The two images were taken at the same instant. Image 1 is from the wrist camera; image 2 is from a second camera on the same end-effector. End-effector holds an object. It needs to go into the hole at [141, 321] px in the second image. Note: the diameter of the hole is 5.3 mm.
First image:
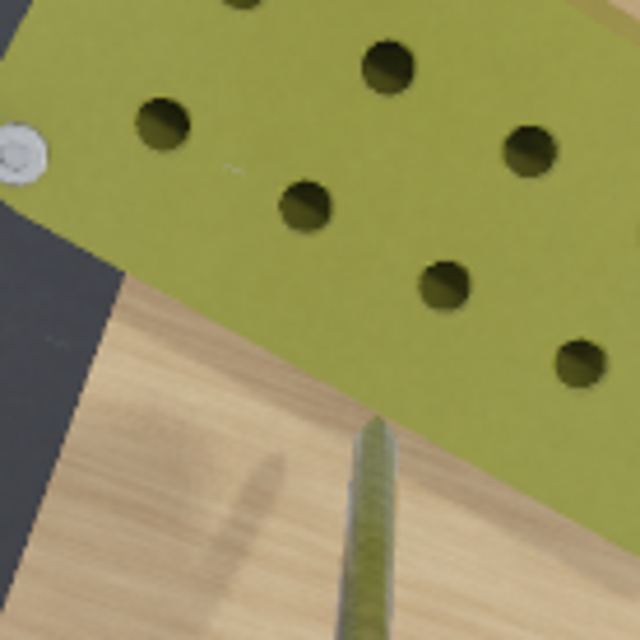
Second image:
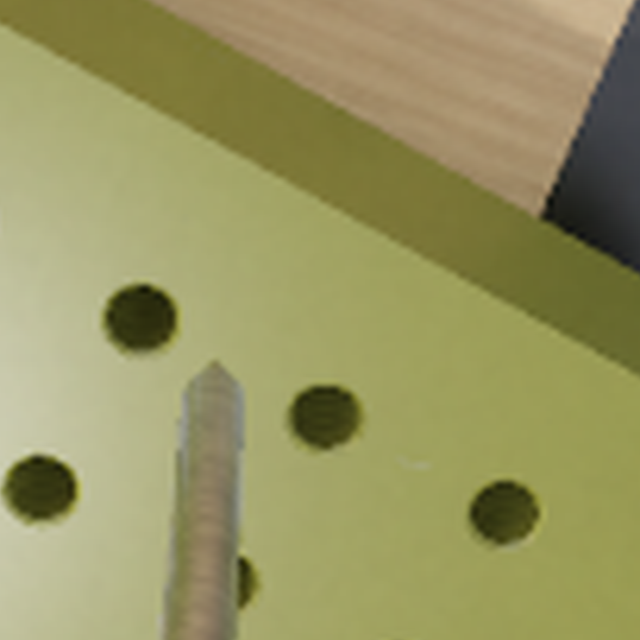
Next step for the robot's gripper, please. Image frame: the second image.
Shift the object 5.5 mm left and 6.1 mm to the far side. Then slide it straight in.
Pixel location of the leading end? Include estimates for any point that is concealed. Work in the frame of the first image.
(377,418)
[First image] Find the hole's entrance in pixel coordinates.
(444,288)
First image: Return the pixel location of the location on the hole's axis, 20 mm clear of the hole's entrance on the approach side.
(447,358)
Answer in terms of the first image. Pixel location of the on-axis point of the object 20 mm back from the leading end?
(371,516)
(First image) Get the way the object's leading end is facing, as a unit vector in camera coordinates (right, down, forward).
[0.00, -0.30, 0.96]
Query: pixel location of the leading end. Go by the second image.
(215,363)
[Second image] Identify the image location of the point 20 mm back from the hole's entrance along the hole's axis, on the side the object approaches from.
(125,431)
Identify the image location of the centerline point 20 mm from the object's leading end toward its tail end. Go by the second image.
(207,497)
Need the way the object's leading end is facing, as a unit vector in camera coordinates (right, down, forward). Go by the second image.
[0.00, -0.30, 0.96]
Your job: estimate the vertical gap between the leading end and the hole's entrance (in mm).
21.2
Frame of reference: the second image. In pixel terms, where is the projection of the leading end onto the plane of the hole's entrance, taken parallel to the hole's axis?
(222,253)
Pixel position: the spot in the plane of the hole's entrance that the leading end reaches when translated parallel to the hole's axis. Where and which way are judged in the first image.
(382,338)
